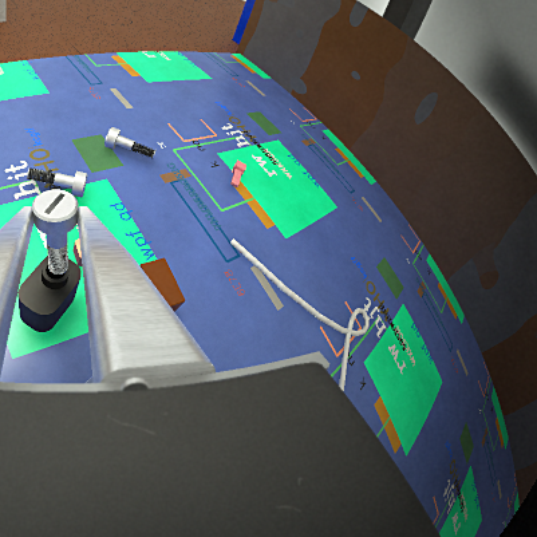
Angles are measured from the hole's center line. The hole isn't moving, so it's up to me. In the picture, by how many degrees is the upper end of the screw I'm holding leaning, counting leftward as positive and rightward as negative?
7°

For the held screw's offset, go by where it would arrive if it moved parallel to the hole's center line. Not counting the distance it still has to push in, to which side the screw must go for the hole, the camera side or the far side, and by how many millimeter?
To the far side, 2.9 mm.

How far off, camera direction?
2.9 mm too close to the camera.

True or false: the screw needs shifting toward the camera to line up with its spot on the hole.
False

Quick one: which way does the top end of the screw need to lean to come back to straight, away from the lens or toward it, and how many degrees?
Toward the lens, 6°

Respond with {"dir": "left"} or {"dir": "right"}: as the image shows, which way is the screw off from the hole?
{"dir": "right"}

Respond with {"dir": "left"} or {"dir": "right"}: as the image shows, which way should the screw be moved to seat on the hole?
{"dir": "left"}
